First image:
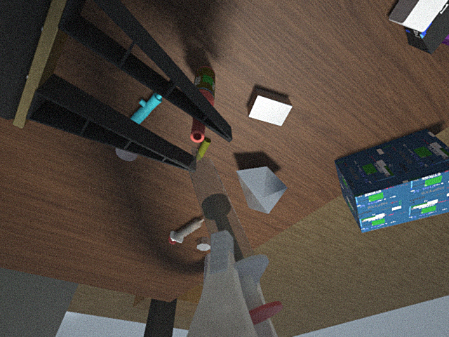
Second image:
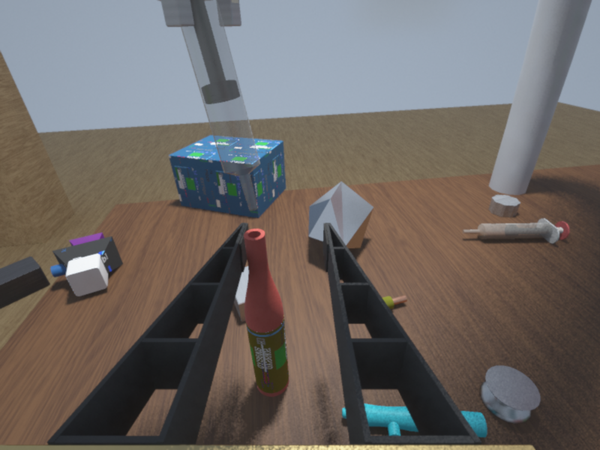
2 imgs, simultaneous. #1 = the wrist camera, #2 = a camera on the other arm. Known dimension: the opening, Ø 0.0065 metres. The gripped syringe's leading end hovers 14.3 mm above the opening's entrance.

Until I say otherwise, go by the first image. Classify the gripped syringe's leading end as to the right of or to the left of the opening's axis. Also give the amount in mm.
1 mm left

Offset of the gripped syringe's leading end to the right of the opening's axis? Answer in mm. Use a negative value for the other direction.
-1

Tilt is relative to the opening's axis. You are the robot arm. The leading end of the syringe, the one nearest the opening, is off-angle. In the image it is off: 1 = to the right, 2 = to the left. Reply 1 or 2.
2

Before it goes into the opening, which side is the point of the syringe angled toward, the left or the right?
It's angled toward the left.

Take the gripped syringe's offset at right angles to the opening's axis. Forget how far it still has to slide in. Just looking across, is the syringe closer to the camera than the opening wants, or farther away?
farther away

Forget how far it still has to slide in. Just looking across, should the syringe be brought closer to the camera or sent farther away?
closer

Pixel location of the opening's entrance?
(197, 136)

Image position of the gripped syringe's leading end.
(194, 149)

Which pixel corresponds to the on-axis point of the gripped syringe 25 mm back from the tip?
(203, 172)

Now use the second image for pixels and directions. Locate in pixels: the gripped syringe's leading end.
(253, 209)

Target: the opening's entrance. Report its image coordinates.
(254, 234)

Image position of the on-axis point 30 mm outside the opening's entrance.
(247, 178)

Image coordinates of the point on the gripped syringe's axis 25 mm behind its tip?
(239, 157)

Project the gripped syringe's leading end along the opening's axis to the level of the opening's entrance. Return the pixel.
(256, 234)

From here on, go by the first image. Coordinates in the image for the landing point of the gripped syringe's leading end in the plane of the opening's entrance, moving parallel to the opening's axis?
(195, 137)
